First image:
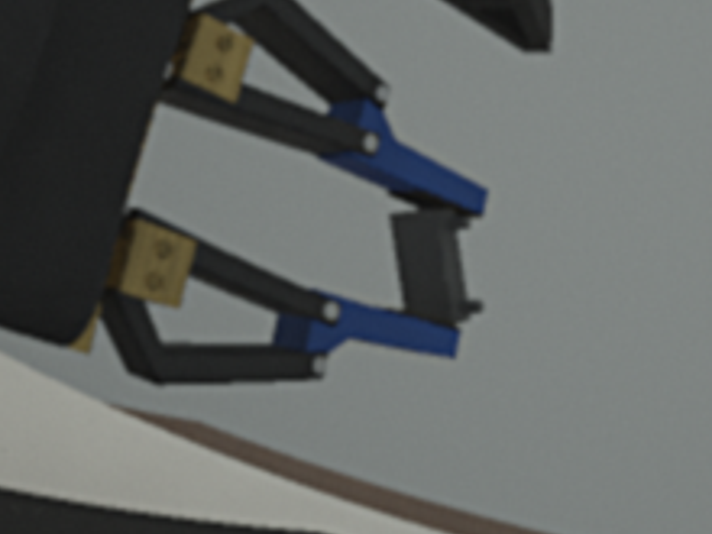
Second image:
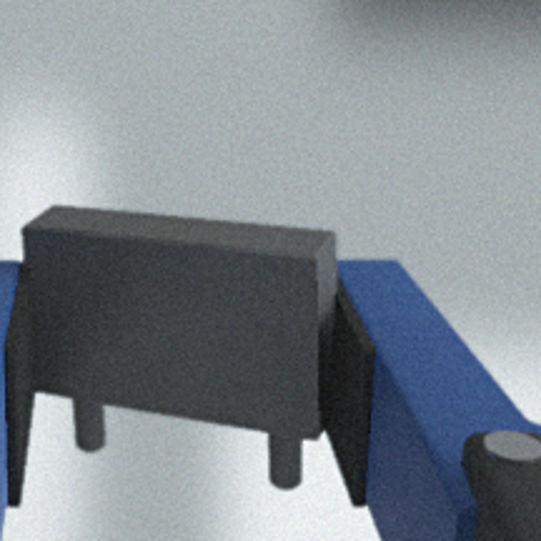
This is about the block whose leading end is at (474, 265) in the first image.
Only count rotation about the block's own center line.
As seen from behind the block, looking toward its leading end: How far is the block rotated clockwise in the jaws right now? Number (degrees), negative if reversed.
+24.6
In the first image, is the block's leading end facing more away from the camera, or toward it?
toward
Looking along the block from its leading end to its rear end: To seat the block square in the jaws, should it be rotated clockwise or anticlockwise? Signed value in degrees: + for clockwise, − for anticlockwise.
+24.6
